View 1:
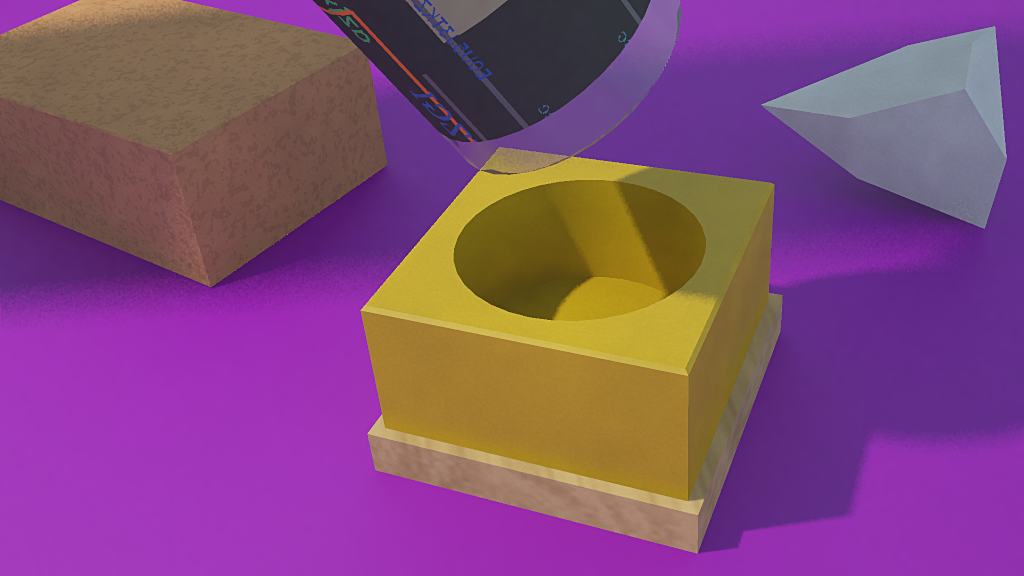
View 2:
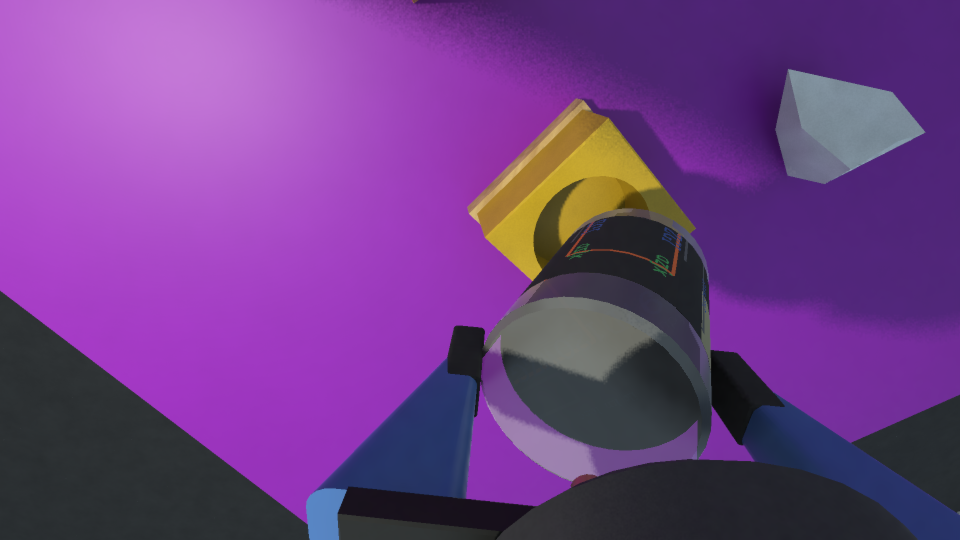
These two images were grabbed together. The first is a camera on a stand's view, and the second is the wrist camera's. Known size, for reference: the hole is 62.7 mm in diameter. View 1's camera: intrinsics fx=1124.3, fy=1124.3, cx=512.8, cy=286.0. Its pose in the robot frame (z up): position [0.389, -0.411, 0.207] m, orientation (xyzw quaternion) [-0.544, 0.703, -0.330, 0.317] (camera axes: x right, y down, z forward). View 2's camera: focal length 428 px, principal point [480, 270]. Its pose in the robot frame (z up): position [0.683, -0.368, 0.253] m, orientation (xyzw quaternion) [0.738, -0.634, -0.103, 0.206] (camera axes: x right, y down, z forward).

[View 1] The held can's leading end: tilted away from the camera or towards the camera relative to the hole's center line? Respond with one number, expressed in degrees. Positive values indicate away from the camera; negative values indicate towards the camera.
12

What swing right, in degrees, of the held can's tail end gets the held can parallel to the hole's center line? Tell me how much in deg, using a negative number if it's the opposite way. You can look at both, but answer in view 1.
30
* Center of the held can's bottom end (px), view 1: [567, 75]
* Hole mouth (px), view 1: [578, 244]
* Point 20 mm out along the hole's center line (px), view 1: [574, 174]
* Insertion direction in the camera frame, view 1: [0.09, 0.81, 0.58]
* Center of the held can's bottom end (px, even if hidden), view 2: [629, 275]
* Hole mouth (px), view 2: [592, 235]
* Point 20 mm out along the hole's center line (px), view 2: [606, 251]
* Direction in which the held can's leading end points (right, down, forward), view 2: [0.43, -0.37, 0.82]
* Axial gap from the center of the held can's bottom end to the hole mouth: 45.9 mm
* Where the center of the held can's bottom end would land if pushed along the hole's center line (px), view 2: [592, 236]
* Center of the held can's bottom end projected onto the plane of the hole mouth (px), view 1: [578, 244]

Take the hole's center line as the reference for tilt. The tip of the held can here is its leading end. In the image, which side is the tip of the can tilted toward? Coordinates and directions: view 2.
Right

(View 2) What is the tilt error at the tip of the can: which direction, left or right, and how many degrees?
Right, 32°
